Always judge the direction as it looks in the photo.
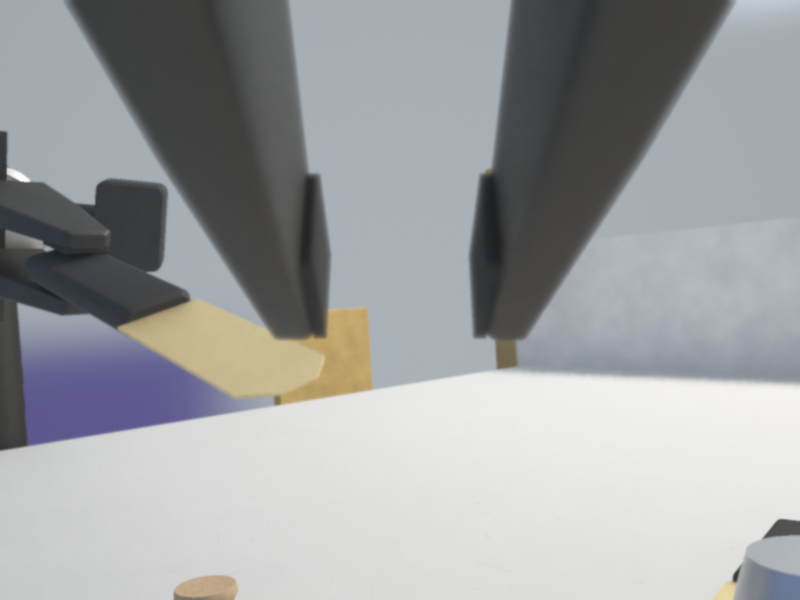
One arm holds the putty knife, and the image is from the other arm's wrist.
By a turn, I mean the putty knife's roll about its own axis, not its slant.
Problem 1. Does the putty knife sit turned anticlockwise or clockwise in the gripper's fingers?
anticlockwise
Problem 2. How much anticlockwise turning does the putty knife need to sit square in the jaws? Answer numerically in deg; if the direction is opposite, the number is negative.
-16
